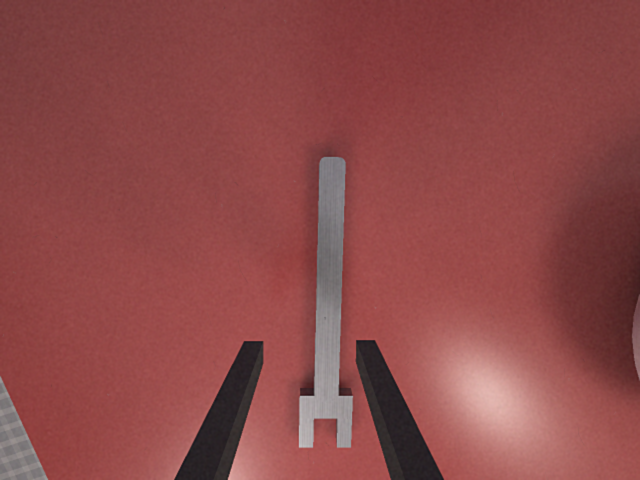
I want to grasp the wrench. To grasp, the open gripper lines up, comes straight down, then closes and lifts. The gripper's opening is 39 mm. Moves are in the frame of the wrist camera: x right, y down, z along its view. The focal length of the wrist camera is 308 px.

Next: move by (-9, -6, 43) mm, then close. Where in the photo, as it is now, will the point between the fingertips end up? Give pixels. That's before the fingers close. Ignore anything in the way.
(295, 313)

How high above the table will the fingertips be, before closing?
4 mm

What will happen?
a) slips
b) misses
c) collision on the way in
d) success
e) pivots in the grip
c
